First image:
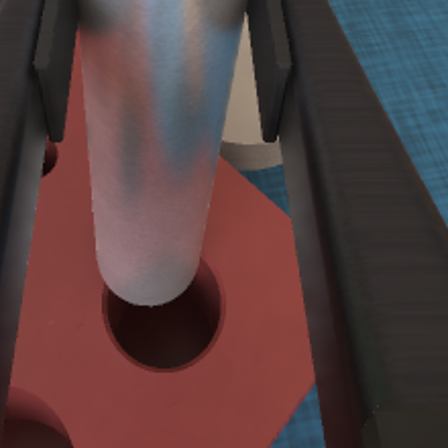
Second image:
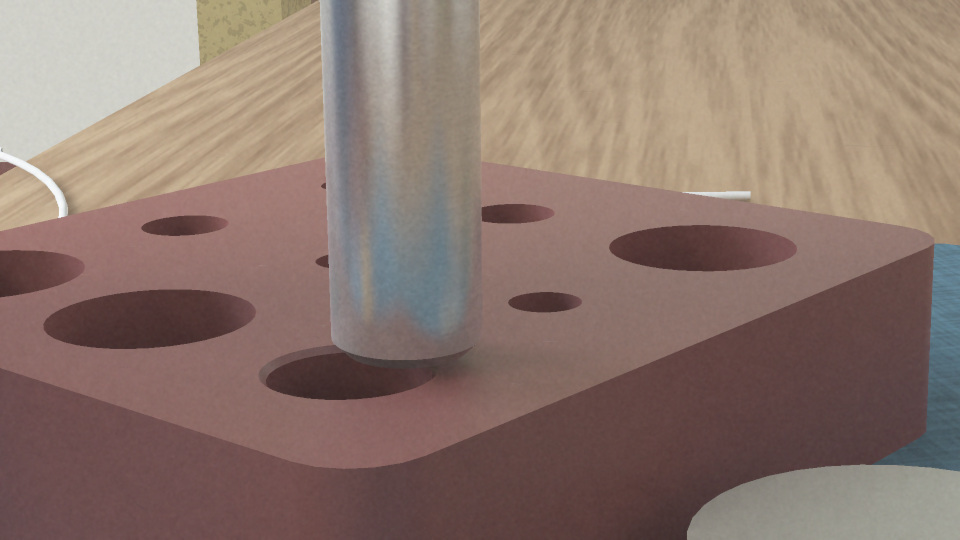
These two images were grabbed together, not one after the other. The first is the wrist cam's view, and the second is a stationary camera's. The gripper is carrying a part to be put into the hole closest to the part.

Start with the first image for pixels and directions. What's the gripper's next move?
Swing the part's top 2.1° left, pivoting on its bottom. Move the part 3.1 mm right and 8.6 mm closer to the camera. Then push it straight in.
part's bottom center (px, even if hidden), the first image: (148, 252)
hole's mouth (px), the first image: (163, 299)
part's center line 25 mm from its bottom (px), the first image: (150, 200)
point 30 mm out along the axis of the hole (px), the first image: (164, 242)
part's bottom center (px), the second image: (407, 347)
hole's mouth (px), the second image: (348, 370)
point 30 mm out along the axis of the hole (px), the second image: (340, 165)
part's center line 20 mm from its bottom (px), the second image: (404, 214)
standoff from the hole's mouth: 2.0 mm
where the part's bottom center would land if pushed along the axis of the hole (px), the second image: (407, 360)
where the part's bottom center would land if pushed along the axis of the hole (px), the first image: (148, 256)

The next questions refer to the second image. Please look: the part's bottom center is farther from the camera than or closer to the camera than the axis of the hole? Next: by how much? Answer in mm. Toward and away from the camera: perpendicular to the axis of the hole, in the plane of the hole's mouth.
3.4 mm farther
